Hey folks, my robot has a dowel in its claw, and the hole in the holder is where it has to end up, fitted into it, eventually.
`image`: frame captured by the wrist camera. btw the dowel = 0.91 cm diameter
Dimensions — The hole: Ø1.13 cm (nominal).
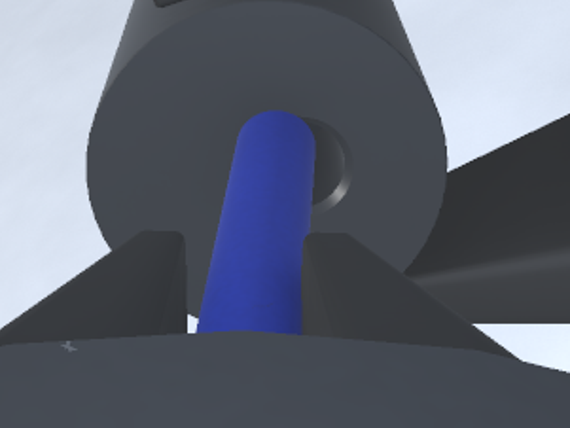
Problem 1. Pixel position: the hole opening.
[297, 169]

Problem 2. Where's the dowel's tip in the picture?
[276, 147]

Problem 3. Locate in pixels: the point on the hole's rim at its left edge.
[250, 173]

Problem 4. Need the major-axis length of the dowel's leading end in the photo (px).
79 px

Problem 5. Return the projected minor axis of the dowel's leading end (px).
71 px

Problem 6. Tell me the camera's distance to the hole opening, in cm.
12.4 cm

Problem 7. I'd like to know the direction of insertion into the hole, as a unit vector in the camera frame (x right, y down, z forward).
[0.01, -0.53, 0.85]

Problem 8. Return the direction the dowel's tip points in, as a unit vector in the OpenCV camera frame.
[0.10, -0.56, 0.83]

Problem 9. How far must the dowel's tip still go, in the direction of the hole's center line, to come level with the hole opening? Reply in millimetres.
2.8 mm

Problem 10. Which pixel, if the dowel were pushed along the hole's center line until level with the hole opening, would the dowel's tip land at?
[275, 137]

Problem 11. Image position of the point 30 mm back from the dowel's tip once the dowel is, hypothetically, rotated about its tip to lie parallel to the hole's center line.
[282, 281]

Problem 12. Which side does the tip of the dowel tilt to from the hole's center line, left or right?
right

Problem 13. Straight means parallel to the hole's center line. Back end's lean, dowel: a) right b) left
b

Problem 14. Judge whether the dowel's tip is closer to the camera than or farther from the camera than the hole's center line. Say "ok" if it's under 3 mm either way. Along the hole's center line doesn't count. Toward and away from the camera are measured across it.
closer

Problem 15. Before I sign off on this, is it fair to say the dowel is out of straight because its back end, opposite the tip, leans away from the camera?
Yes

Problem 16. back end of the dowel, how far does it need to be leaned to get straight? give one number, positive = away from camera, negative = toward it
-2°
